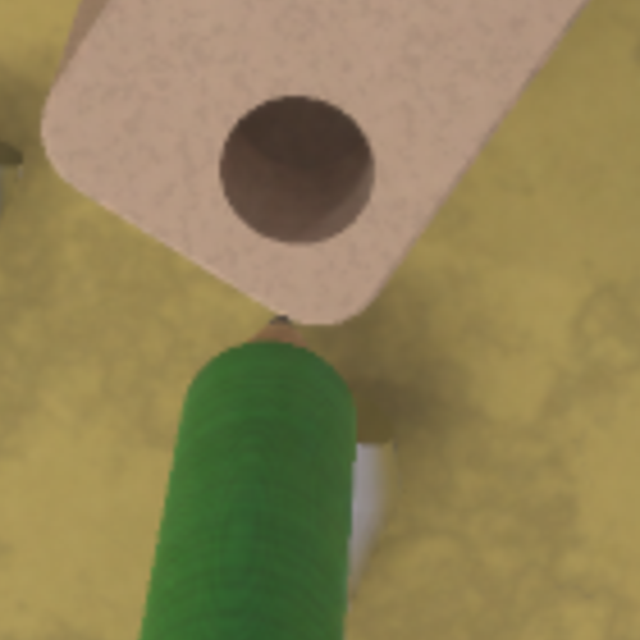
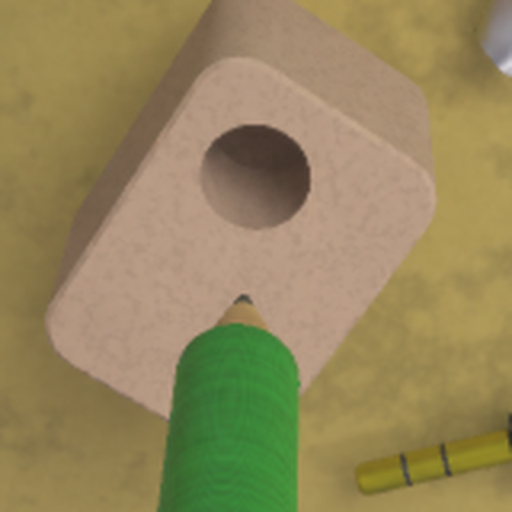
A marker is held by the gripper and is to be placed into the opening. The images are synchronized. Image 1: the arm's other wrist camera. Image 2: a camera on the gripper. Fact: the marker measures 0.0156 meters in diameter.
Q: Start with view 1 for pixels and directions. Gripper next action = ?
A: It's lined up and straight, so slide it straight in.
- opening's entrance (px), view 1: [297, 171]
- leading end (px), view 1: [281, 321]
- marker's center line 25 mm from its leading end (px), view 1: [268, 433]
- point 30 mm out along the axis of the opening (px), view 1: [287, 277]
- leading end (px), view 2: [243, 299]
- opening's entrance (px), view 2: [255, 177]
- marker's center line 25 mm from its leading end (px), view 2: [236, 389]
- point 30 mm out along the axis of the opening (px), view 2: [246, 262]
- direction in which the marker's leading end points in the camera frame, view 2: [-0.01, -0.58, 0.81]
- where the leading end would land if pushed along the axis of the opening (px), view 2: [256, 178]
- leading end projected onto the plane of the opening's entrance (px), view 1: [296, 169]
